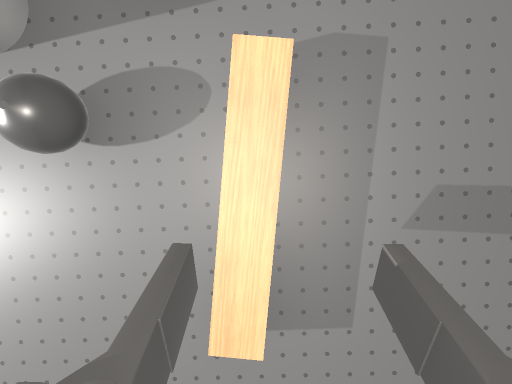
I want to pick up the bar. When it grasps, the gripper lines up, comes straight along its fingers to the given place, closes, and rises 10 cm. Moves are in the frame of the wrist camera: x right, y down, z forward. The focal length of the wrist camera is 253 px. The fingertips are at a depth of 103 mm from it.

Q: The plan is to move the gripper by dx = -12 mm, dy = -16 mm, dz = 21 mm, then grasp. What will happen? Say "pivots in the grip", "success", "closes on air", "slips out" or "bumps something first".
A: closes on air

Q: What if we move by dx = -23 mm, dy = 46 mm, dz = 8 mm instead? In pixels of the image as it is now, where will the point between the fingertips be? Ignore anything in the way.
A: (231, 367)

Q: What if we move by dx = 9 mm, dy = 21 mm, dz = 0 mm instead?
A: (308, 319)
